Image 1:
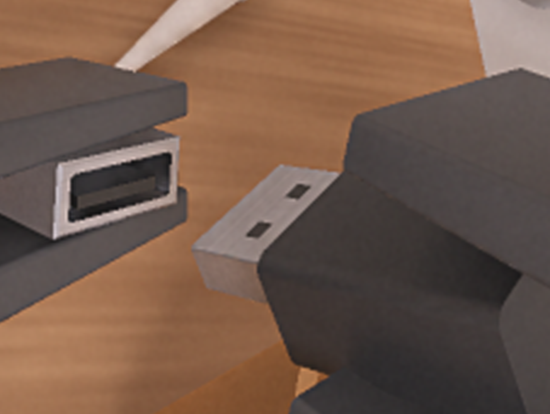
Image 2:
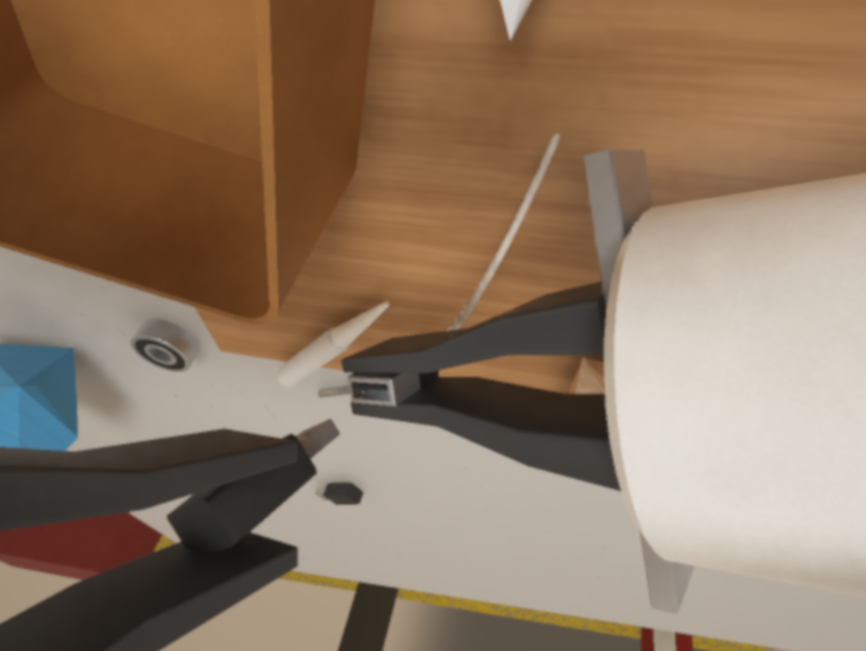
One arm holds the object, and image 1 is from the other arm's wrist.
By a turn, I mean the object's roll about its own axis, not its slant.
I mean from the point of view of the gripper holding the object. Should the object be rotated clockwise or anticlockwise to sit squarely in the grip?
Clockwise

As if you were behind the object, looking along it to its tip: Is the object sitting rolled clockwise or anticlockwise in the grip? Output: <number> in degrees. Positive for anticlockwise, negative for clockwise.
24

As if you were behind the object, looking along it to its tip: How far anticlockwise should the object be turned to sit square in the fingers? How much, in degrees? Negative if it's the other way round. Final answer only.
-24
